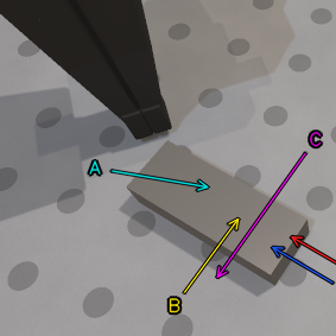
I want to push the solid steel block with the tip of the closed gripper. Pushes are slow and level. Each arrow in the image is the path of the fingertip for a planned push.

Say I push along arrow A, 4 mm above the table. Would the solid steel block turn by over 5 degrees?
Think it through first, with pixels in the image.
The push goes from (111, 170) to (207, 187).
In the image, it goes mostly right.
The center of mass is at (219, 210).
The push's line passes above the center of mass.
Pushing right, above the center of mass, turns it clockwise.
Answer: Yes.
